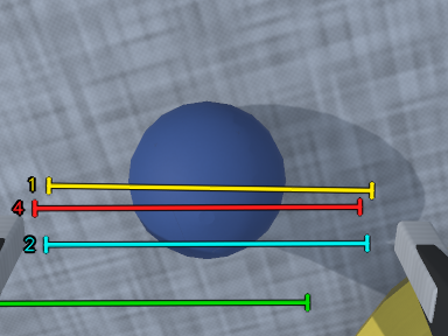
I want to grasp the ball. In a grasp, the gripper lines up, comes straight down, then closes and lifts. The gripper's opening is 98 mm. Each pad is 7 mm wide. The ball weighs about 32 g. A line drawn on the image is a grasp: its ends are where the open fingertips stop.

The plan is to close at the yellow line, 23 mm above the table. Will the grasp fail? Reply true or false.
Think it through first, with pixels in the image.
Open fingertips: (48, 185) and (371, 190)
Way in: clear.
The fingers overlap it by 24 mm from their tips.
Width at the pads: 46 mm
Once gripped, the pads press on it head-on.
Weight: about 32 g
Center of mass: (207, 179), 3 mm horizontally from the middle of where it's gripped
The pads can hold that.
Answer: false
